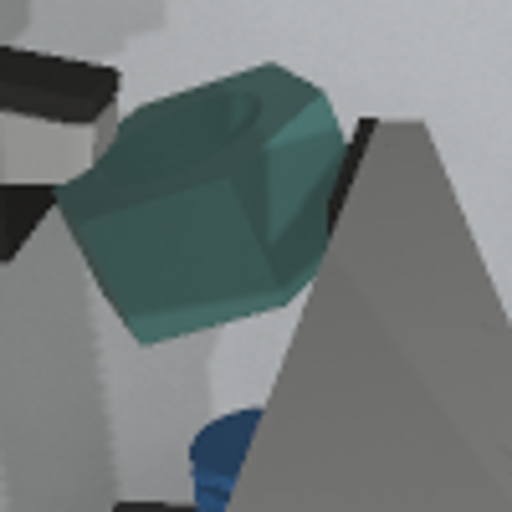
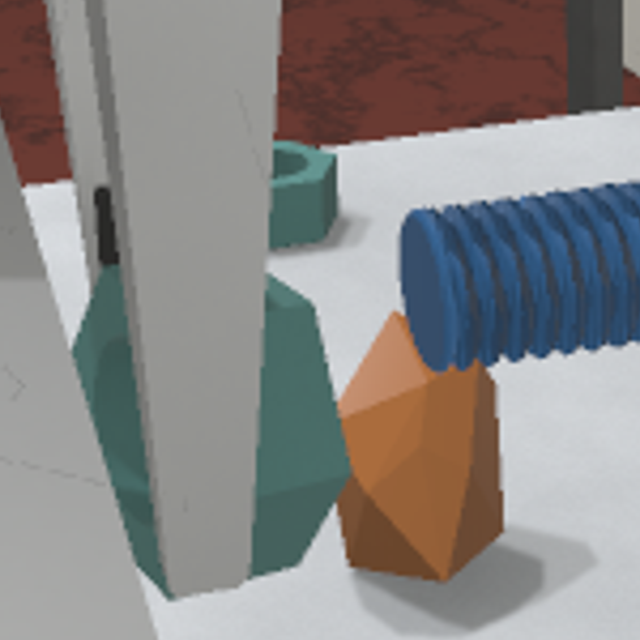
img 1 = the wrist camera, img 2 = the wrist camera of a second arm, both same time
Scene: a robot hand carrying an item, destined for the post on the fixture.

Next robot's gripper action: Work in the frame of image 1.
Tilt the item's back end 19° right, pivoting on its leading end. Move the item 1.4 mm right and 8.0 mm closer to the camera. Then guide it straight on.
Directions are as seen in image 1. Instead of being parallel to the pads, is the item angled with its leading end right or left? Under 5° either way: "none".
Right
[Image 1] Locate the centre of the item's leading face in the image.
(237, 258)
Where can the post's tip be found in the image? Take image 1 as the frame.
(267, 442)
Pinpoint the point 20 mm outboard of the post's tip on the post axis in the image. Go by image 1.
(251, 253)
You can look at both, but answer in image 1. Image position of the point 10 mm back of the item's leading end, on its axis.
(195, 170)
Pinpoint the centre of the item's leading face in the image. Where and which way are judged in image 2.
(265, 401)
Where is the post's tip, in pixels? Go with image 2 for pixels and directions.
(420, 291)
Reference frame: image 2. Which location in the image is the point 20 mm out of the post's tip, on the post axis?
(213, 319)
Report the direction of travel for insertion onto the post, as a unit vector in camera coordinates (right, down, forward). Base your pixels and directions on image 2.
[0.98, -0.10, 0.15]
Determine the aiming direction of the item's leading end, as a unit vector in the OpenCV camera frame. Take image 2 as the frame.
[0.88, -0.08, 0.47]
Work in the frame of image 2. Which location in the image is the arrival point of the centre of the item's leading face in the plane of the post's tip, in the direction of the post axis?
(432, 377)
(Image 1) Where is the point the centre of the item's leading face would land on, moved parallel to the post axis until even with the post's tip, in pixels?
(250, 403)
